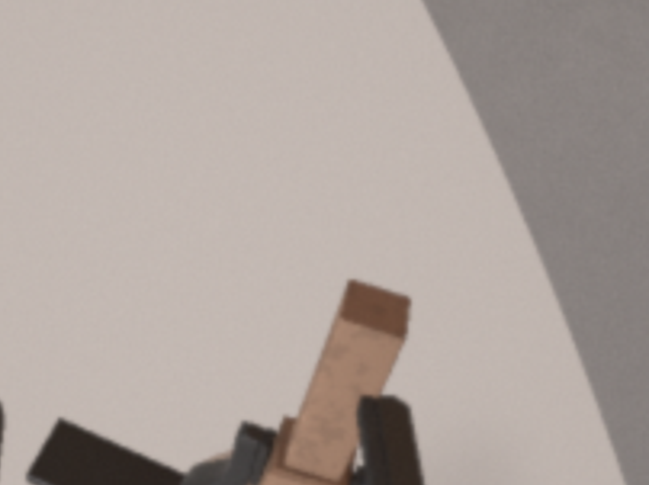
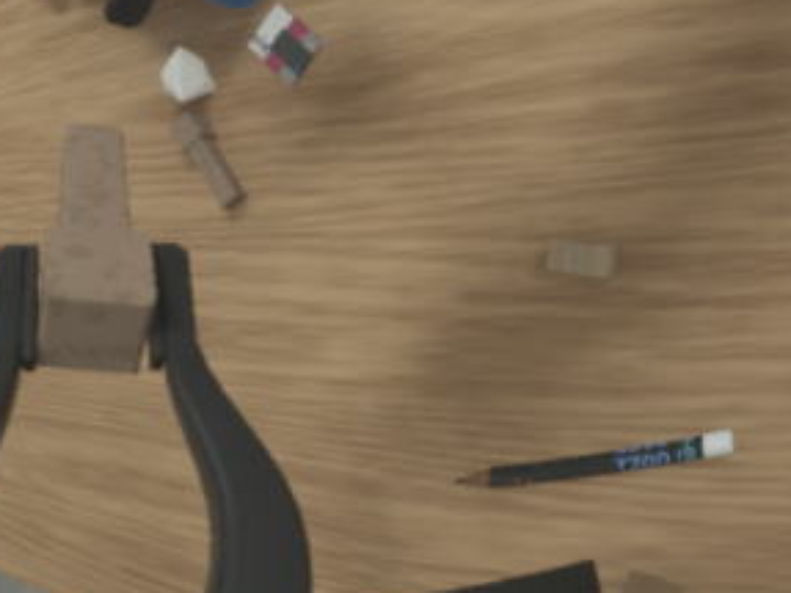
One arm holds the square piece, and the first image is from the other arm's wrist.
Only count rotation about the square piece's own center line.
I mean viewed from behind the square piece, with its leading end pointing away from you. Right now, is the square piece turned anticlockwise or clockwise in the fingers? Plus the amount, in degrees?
7.7° clockwise
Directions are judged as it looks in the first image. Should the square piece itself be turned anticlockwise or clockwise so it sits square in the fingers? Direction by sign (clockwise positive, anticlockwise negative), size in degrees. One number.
7.7
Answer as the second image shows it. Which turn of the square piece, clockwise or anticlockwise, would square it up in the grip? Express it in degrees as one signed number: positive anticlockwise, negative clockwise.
7.7
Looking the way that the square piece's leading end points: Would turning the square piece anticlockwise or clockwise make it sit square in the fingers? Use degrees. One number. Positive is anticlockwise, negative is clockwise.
7.7
